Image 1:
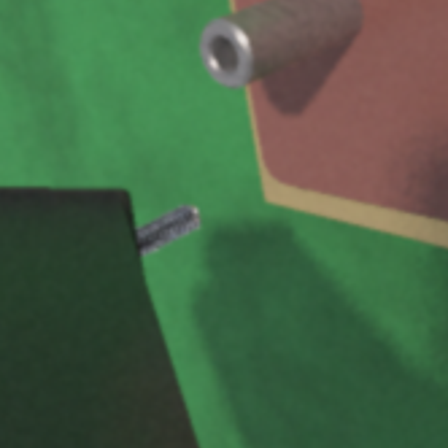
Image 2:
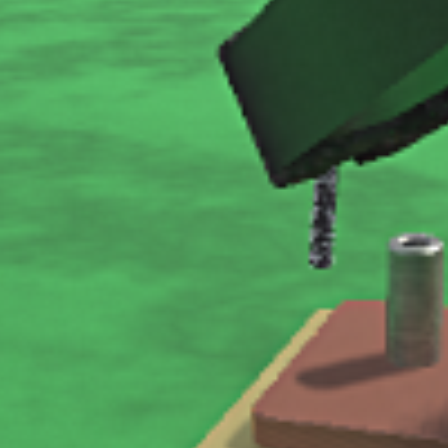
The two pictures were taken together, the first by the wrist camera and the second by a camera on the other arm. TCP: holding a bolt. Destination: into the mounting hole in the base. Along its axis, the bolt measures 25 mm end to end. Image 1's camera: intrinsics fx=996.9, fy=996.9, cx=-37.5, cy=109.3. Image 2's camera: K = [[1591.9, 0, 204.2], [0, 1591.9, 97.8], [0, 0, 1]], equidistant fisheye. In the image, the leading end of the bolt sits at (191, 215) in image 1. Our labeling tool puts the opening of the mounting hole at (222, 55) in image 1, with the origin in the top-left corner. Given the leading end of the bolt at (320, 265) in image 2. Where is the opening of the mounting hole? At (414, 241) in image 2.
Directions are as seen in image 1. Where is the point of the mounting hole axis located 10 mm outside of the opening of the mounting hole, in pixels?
(145, 85)

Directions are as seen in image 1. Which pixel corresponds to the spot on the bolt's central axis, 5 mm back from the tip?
(158, 232)

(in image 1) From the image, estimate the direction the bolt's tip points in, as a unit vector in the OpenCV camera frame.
[0.82, -0.31, 0.48]

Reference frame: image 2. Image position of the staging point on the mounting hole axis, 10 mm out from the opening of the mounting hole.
(415, 166)

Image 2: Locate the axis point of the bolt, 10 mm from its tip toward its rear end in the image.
(325, 185)

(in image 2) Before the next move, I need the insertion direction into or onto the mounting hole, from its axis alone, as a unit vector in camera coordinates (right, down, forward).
[0.03, 0.97, 0.24]

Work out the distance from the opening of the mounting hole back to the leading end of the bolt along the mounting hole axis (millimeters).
2.5 mm

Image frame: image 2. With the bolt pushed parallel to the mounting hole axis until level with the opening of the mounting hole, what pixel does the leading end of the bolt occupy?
(320, 284)

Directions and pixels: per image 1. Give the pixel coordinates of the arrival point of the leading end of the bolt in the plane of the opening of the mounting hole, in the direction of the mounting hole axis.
(208, 207)

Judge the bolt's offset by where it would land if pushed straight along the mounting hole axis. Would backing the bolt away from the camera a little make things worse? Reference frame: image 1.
Yes

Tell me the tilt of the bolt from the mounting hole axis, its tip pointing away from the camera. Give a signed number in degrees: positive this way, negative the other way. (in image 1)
4.4

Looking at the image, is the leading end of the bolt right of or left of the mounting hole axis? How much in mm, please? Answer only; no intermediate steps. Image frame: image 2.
Left, 11.7 mm
